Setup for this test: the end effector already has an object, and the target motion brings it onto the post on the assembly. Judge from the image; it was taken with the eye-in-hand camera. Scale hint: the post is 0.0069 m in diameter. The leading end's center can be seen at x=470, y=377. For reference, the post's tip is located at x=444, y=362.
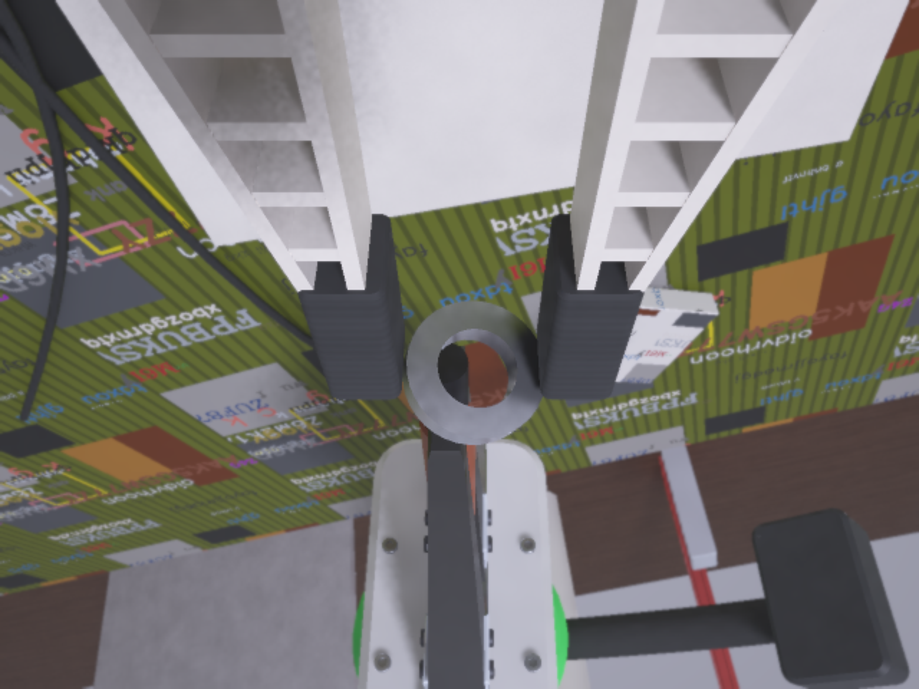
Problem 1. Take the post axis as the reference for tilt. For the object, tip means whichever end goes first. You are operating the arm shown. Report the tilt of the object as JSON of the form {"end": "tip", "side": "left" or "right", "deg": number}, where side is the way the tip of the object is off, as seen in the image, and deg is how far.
{"end": "tip", "side": "left", "deg": 12}

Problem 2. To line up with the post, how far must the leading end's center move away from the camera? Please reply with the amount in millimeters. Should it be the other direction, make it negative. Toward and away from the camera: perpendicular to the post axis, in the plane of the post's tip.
5.6

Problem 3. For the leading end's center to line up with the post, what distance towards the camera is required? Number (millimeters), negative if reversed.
-5.6

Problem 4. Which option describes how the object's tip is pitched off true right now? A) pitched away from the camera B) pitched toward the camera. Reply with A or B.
A

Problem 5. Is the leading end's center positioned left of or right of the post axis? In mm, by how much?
right, 3.5 mm

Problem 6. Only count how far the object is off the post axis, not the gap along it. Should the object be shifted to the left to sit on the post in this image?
Yes

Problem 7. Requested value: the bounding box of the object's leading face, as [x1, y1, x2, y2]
[401, 312, 535, 445]

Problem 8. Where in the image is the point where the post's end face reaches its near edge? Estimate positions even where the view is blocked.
x=444, y=383

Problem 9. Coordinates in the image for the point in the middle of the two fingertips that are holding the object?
x=470, y=360

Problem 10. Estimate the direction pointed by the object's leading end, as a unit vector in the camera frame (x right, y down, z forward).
[-0.23, 0.31, 0.92]

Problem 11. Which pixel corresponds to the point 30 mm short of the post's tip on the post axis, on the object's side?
x=435, y=215

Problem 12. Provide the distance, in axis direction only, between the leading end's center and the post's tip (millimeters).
5.1 mm

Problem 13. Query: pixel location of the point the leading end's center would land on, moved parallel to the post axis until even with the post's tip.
x=470, y=395

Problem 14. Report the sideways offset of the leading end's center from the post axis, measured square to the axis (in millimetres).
6.6 mm
